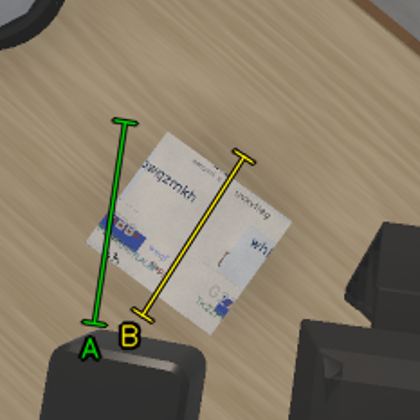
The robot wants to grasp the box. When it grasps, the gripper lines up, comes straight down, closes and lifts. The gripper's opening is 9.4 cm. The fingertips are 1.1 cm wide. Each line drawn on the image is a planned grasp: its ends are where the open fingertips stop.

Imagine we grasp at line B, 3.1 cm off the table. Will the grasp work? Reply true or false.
true
